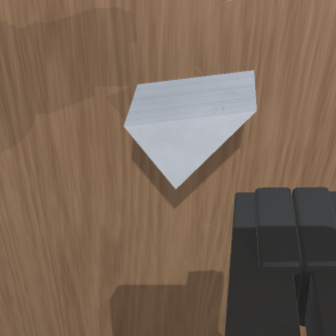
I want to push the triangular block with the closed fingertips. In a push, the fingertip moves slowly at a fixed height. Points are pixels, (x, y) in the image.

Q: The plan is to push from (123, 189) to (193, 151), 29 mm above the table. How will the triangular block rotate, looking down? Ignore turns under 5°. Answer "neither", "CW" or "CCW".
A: CCW

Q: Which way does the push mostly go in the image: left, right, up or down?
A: right
